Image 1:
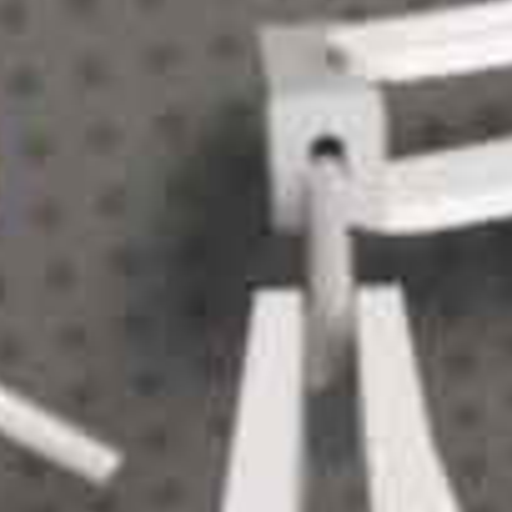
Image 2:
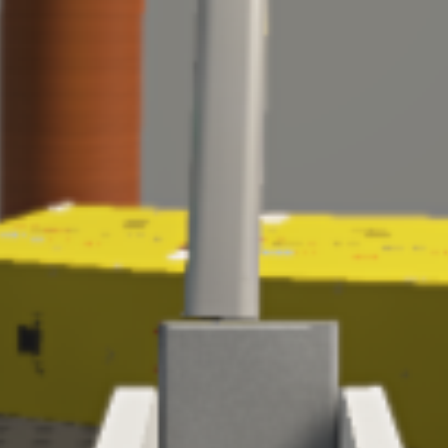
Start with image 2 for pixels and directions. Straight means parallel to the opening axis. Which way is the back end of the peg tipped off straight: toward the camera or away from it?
The back end is tipped away from the camera.
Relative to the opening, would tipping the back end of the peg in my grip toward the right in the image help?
No
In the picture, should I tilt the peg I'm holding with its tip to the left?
No
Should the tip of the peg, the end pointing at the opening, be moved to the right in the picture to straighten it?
Yes
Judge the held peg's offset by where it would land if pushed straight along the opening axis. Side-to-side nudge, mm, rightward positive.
3.0 mm
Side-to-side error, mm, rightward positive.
-3.0 mm
